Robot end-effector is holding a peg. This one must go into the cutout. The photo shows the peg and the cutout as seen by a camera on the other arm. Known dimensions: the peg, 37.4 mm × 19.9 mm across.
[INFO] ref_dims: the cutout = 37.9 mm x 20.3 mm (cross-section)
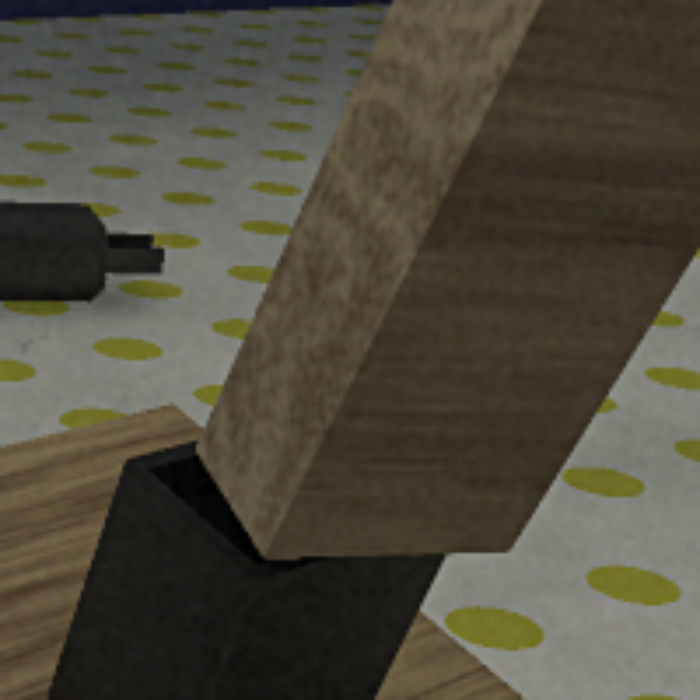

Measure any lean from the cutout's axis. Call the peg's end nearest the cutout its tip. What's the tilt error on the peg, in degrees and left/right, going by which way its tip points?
3° left

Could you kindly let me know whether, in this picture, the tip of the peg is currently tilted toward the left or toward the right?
The tip is tilted toward the left.

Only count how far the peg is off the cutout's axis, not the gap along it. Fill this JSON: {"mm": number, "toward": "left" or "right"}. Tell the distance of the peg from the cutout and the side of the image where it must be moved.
{"mm": 6.7, "toward": "left"}

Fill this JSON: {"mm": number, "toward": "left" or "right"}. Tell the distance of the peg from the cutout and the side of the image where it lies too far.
{"mm": 6.7, "toward": "right"}

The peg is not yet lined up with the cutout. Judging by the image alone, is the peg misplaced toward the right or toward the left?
Toward the right

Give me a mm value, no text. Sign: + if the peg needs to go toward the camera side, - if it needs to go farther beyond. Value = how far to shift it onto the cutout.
-3.6

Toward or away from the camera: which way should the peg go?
Away from the camera

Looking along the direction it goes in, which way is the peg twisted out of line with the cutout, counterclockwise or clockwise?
It's twisted 17° clockwise out of line.
